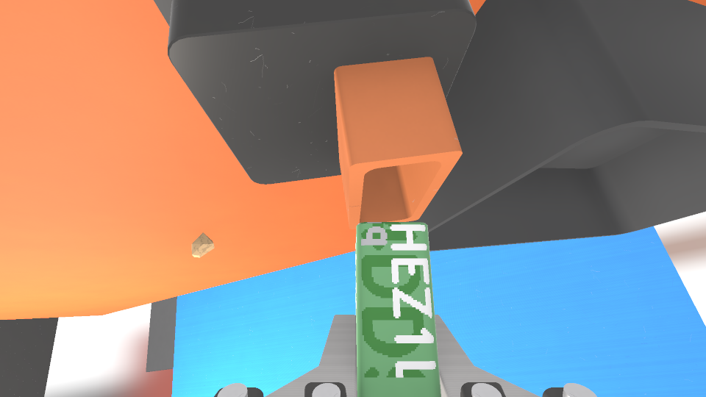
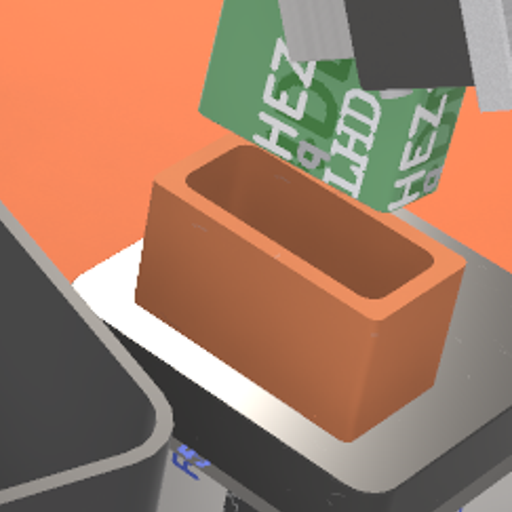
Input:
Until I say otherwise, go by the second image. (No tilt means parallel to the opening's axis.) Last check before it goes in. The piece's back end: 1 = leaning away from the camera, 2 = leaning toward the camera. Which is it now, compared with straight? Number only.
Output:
1
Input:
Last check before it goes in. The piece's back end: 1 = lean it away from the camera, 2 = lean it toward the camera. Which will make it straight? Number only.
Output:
2
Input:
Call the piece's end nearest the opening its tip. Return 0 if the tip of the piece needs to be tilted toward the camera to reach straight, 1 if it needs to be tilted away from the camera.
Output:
1
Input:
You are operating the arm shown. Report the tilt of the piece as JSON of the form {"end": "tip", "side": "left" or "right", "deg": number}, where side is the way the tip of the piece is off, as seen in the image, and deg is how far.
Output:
{"end": "tip", "side": "left", "deg": 2}
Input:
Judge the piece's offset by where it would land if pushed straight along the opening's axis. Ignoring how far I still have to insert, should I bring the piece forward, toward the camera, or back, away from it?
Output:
I should bring it forward.
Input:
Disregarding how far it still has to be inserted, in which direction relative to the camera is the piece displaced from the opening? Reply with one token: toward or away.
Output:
away
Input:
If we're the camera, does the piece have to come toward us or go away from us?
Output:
toward us
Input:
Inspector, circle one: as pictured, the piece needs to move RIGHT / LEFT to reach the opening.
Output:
Right
